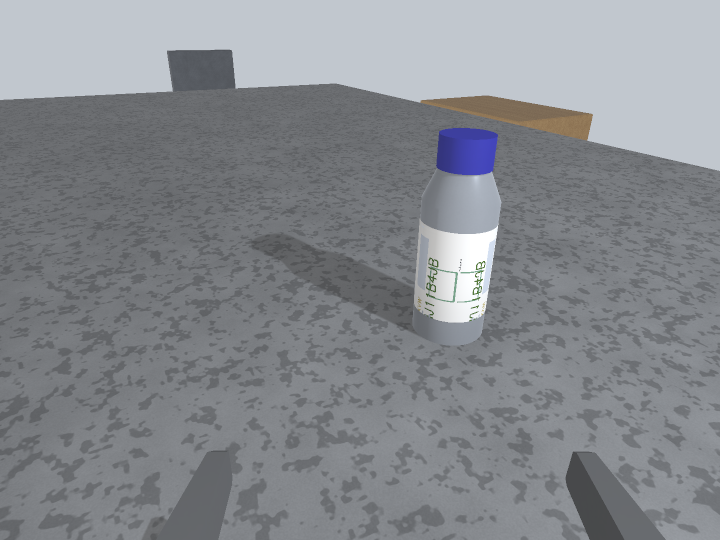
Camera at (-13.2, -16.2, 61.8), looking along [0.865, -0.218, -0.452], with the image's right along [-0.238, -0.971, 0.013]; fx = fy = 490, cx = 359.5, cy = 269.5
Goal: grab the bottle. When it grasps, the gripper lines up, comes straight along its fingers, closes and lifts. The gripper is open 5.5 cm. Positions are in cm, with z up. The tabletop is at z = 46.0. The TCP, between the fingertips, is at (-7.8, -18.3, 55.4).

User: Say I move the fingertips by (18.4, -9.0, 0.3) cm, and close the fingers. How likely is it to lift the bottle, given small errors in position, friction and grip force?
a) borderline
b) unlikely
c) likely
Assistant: c
